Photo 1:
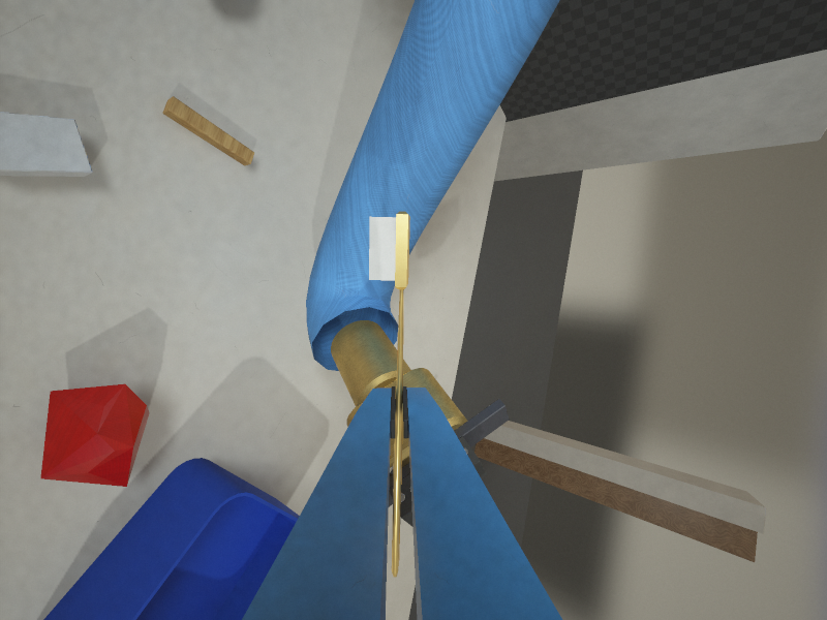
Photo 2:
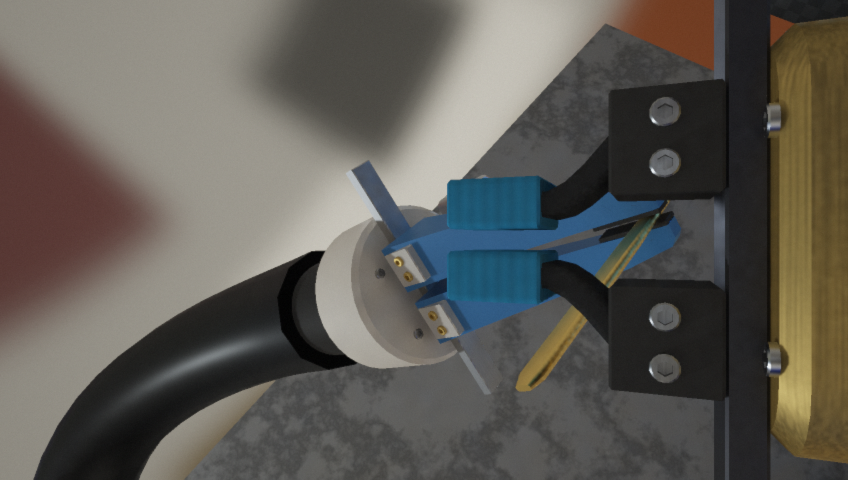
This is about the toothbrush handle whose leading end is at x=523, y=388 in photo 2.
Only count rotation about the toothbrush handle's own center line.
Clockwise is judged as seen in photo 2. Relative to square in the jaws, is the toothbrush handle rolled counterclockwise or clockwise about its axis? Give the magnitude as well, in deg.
5.0° counterclockwise

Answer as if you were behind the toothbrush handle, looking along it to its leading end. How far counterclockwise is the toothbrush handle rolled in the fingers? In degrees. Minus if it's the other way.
-5.0

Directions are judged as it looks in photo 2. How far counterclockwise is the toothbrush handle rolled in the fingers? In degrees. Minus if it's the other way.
5.0
